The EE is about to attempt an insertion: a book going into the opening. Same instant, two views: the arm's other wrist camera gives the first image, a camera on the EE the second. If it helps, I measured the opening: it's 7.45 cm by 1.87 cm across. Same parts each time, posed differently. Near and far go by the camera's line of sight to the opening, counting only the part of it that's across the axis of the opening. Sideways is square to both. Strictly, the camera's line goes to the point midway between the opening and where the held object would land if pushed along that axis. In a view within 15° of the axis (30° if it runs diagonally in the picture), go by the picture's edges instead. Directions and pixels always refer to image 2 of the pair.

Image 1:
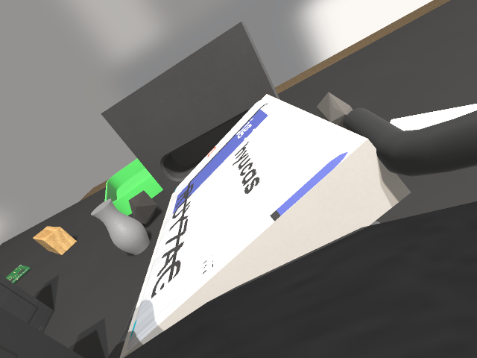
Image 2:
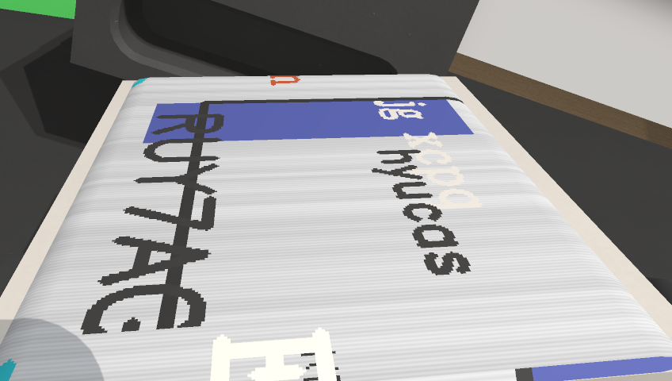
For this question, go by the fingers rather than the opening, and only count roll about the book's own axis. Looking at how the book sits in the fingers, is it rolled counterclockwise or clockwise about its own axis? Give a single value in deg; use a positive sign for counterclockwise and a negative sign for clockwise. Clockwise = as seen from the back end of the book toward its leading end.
0

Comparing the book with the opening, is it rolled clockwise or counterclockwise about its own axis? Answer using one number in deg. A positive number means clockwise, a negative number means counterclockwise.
-17

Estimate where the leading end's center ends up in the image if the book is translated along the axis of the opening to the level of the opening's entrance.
(302, 73)

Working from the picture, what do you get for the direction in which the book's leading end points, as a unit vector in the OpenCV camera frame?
[-0.13, -0.50, 0.85]

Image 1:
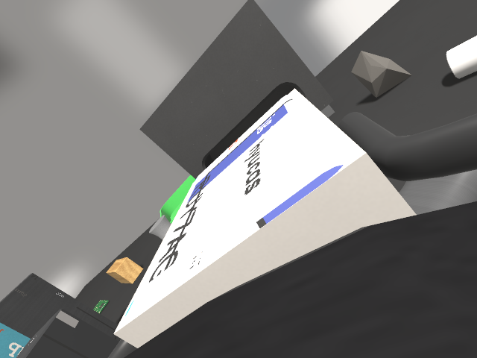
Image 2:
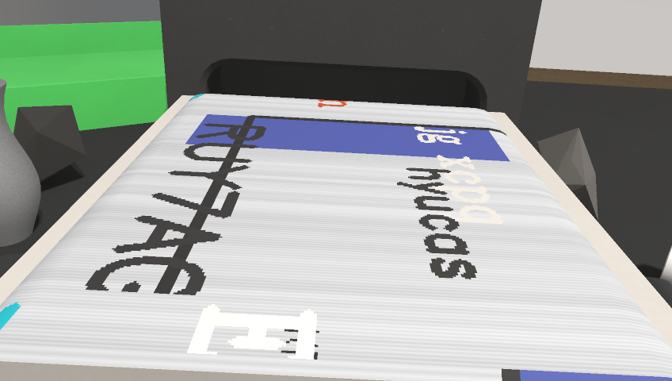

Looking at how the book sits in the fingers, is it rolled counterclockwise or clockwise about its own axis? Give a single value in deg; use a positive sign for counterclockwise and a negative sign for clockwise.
-1

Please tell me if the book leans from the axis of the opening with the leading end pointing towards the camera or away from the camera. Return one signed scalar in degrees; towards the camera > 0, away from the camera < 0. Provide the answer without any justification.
0

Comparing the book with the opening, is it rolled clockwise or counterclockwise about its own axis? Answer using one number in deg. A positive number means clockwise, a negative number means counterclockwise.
0

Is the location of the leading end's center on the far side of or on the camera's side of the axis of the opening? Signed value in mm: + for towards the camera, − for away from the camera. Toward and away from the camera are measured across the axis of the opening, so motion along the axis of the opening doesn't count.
0.0

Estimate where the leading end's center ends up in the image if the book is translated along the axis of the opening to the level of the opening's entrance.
(340, 105)

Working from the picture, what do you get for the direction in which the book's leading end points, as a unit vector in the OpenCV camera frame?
[0.01, -0.42, 0.91]
